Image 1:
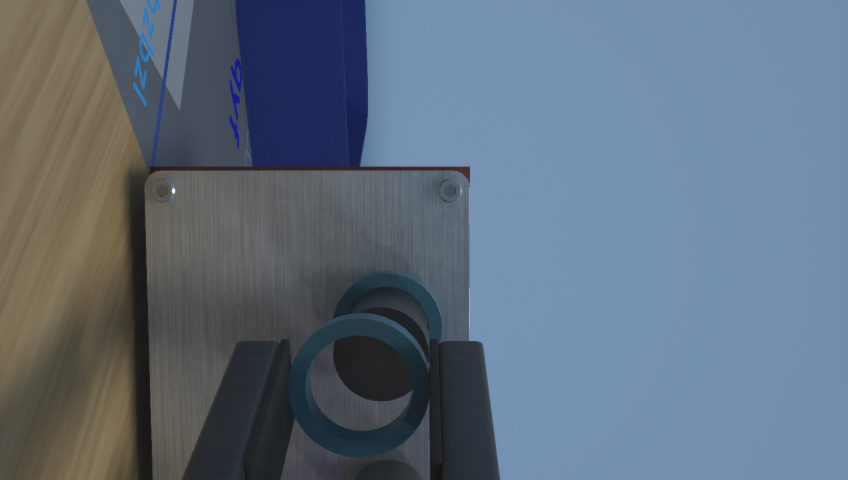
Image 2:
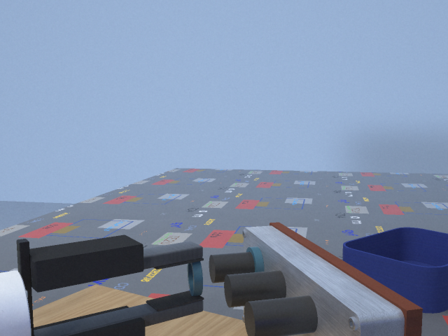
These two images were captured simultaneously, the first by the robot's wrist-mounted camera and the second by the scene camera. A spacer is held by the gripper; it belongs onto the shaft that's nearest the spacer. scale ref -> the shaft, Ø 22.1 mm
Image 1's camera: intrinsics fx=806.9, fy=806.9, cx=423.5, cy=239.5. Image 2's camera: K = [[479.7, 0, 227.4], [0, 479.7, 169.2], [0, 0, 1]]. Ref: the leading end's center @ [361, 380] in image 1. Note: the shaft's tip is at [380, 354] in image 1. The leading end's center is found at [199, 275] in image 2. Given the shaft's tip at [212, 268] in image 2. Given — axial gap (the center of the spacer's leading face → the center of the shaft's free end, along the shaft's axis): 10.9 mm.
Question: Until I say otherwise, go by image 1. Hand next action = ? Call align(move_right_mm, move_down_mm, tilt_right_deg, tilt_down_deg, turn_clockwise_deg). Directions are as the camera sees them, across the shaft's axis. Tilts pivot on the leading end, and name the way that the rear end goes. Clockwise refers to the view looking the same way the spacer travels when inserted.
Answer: align(3.6, -3.2, 1, 0, 0)
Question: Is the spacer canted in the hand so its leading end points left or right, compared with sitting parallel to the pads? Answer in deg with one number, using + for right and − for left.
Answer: +1
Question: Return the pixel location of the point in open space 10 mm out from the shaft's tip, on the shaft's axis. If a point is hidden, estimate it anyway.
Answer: [378, 364]
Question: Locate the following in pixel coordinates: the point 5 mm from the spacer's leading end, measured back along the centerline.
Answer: [359, 386]
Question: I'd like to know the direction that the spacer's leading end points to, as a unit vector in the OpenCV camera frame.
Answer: [0.01, -0.08, 1.00]
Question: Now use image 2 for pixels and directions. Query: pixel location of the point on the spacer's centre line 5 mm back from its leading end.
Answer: [192, 276]
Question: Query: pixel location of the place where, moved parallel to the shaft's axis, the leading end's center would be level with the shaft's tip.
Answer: [212, 274]
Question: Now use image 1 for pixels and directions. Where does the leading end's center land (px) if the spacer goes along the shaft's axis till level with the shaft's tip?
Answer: [365, 368]
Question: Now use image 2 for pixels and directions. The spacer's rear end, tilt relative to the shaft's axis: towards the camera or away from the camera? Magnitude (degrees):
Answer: 0°
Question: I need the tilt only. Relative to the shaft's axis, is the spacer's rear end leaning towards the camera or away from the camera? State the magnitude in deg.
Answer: 0°
